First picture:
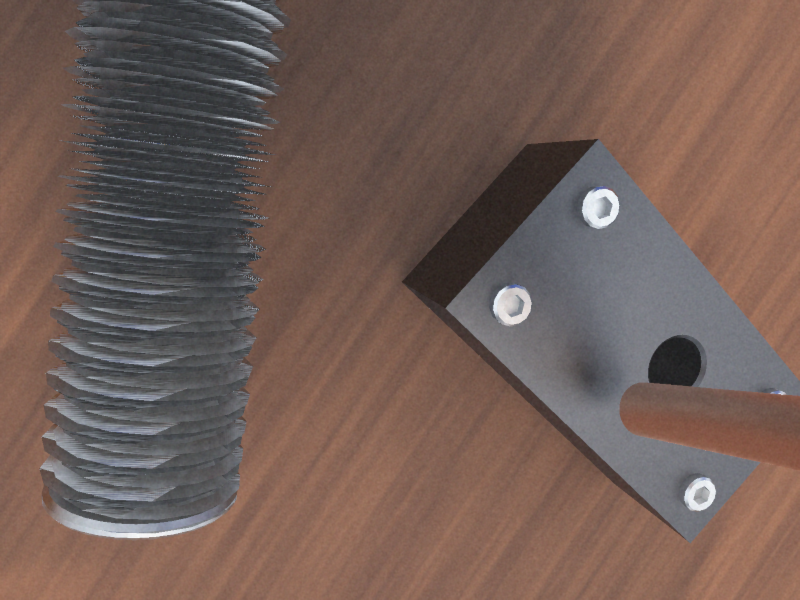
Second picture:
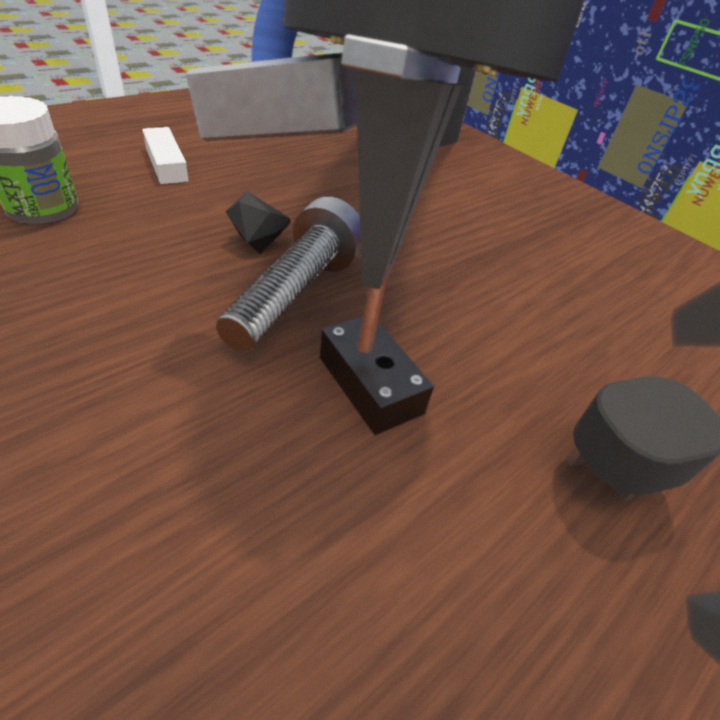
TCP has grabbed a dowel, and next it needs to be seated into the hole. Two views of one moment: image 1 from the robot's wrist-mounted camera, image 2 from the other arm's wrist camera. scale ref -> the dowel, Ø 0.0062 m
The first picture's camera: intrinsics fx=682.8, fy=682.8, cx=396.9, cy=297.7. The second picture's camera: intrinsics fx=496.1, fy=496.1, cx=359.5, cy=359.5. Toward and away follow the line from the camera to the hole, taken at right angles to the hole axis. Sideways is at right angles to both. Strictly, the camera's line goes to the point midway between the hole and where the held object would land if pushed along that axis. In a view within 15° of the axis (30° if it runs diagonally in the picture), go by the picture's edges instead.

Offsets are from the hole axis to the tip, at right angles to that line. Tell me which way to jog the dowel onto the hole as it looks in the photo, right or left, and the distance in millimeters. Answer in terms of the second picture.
Right, 9.6 millimeters
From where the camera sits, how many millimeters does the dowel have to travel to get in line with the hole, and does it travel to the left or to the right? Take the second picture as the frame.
9.6 mm, to the right
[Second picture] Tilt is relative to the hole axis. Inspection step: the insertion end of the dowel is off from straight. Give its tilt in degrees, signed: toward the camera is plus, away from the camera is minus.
14°
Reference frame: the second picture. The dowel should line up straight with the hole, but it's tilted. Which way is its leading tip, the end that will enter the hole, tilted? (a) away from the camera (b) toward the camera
b
